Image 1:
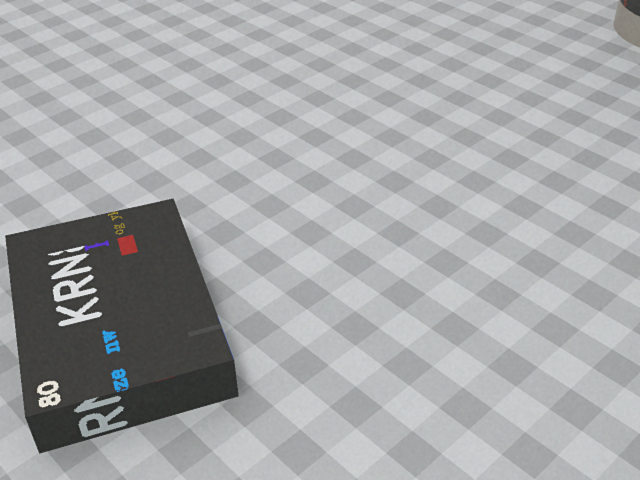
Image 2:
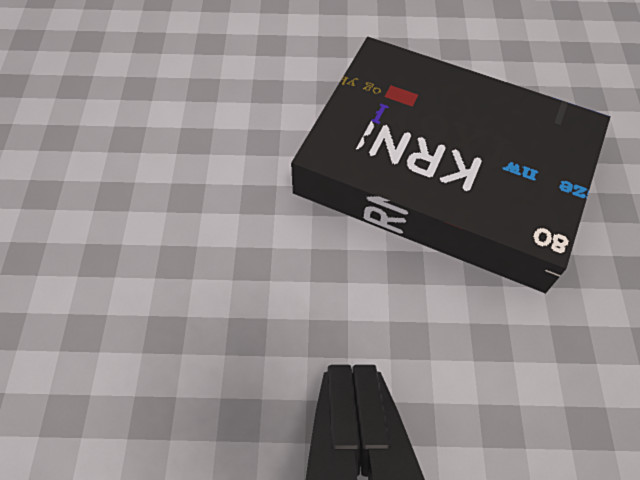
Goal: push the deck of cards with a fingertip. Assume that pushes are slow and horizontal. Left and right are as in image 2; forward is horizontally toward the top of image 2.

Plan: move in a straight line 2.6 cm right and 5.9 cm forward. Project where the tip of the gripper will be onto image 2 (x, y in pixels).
[431, 187]

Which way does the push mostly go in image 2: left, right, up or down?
up

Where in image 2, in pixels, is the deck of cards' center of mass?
[449, 155]

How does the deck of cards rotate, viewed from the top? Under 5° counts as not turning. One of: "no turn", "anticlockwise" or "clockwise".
no turn
